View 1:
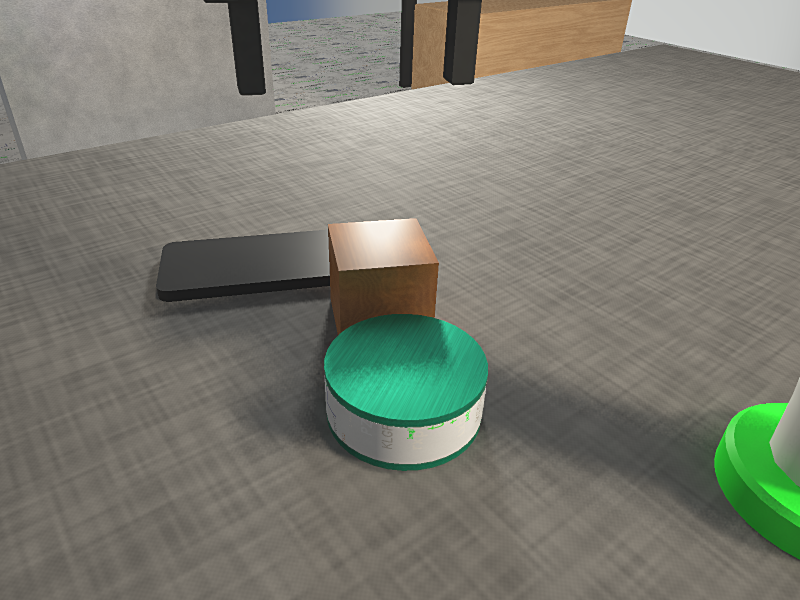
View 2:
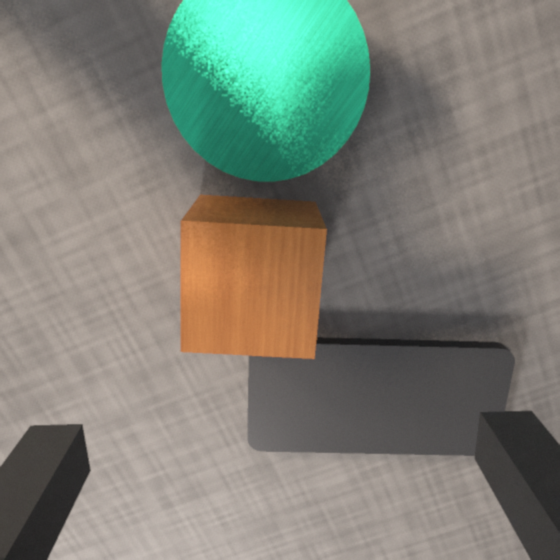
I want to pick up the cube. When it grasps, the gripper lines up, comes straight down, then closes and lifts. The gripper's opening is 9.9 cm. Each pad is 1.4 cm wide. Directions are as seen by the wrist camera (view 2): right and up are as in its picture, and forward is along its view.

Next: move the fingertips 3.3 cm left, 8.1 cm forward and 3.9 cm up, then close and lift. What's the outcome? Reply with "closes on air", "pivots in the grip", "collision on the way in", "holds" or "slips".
closes on air

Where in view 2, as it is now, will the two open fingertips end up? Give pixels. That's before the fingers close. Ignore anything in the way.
(81, 287) and (322, 280)

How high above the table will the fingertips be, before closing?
6.1 cm

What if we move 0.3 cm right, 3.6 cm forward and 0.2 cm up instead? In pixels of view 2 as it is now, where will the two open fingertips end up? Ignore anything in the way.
(140, 404) and (444, 395)

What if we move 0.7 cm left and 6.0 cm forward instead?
(128, 393) and (396, 385)

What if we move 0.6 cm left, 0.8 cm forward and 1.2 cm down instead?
(76, 480) and (441, 469)

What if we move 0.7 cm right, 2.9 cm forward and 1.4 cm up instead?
(144, 368) and (462, 359)

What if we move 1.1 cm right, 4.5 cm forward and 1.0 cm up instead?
(170, 374) and (459, 365)
